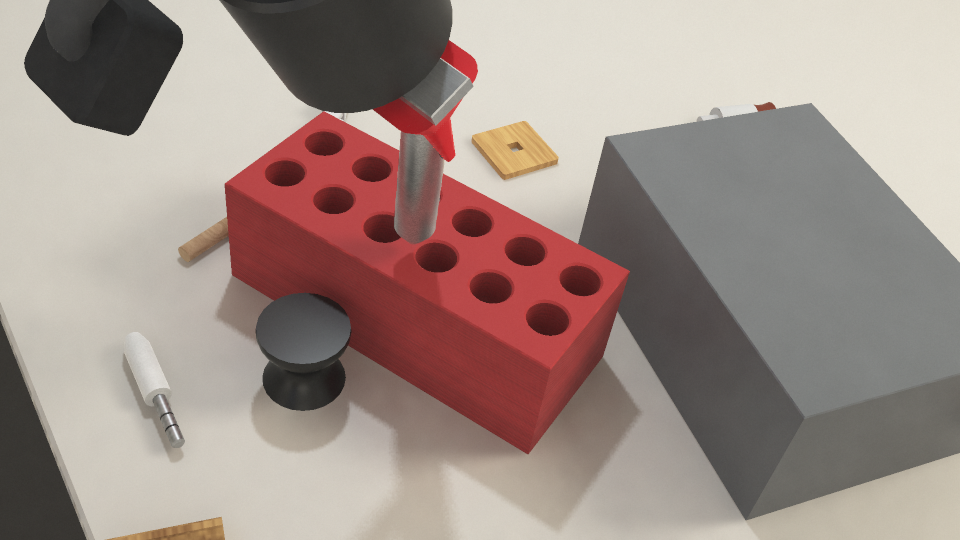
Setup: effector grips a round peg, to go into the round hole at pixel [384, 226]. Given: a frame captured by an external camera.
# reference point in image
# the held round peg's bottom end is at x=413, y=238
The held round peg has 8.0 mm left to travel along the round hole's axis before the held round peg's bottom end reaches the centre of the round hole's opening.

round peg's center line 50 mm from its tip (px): x=420, y=173
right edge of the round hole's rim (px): x=404, y=228
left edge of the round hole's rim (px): x=363, y=225
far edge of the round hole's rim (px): x=385, y=212
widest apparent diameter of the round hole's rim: 41 px
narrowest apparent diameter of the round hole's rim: 28 px
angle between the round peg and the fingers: 23.3 deg
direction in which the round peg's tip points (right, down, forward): [-0.11, 0.54, 0.83]
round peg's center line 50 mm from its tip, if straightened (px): x=421, y=157
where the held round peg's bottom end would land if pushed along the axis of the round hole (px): x=412, y=250
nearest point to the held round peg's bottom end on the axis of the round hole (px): x=384, y=214
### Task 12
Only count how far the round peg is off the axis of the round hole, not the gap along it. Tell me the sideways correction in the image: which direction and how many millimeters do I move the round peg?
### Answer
Left, 14.5 mm
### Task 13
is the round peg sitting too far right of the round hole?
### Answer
yes
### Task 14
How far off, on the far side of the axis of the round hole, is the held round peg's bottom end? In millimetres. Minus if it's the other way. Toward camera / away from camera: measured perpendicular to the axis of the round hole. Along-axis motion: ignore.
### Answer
-14.8
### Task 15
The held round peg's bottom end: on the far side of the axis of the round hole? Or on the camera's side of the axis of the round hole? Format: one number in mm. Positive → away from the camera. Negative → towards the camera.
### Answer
-14.8
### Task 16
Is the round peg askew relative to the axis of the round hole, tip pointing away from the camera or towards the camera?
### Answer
away
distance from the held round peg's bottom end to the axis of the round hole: 20.7 mm
